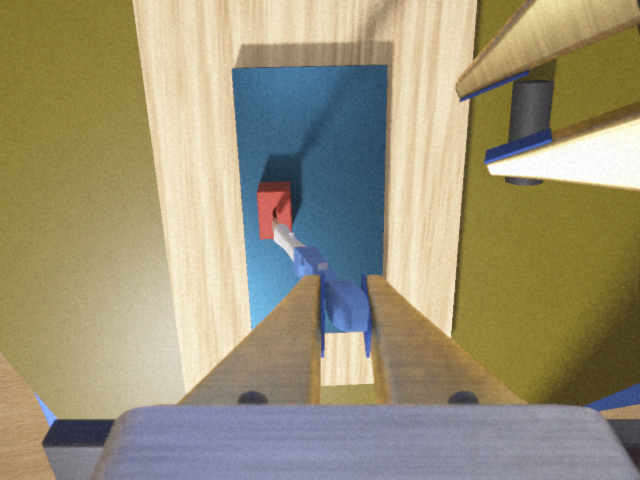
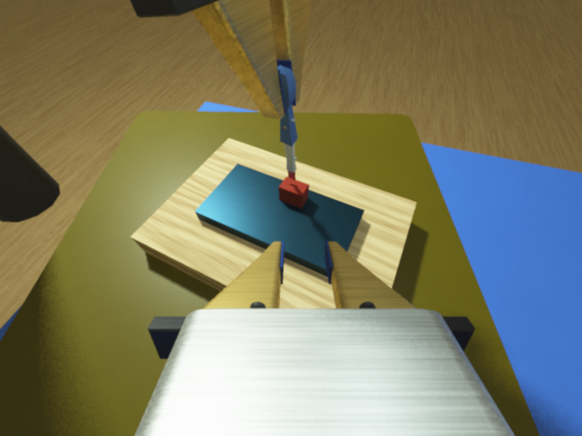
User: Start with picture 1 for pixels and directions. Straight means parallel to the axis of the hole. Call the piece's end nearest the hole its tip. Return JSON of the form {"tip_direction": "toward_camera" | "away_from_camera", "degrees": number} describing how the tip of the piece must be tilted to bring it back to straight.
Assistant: {"tip_direction": "toward_camera", "degrees": 6}

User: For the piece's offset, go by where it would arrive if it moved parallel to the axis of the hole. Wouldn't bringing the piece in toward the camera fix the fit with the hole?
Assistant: Yes

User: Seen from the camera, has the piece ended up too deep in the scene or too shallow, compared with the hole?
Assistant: Too deep

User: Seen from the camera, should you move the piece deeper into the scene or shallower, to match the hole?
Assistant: Shallower

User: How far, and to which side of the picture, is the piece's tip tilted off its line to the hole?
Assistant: 14° to the left

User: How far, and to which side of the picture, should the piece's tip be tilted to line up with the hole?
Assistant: 14° to the right
